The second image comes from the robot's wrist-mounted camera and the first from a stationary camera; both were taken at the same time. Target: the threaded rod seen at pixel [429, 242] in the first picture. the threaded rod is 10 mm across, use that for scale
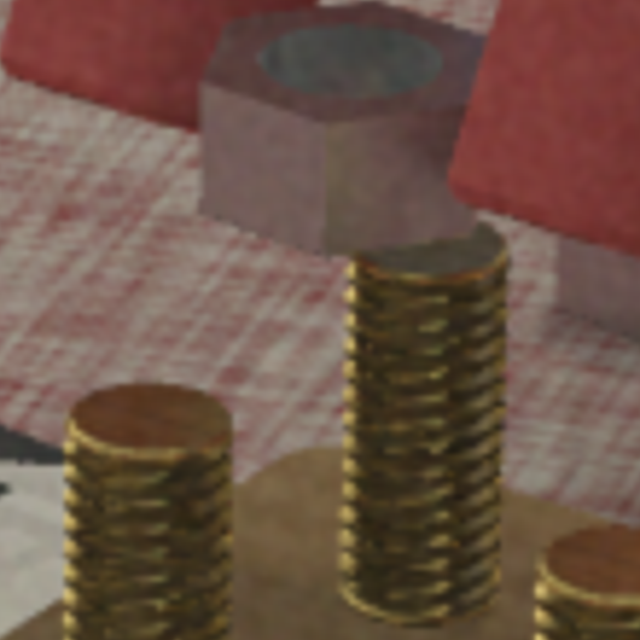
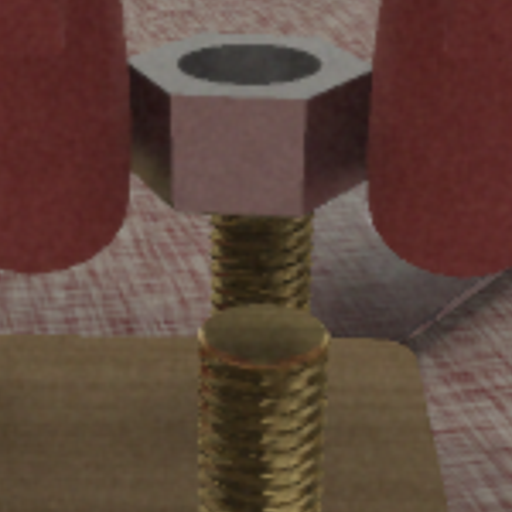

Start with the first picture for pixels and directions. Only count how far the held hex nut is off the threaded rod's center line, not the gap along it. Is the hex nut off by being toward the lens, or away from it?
Toward the lens, 10 mm.

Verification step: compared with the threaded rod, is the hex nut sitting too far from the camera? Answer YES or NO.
NO

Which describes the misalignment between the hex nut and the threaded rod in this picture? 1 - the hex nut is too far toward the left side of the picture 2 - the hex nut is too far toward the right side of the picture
1
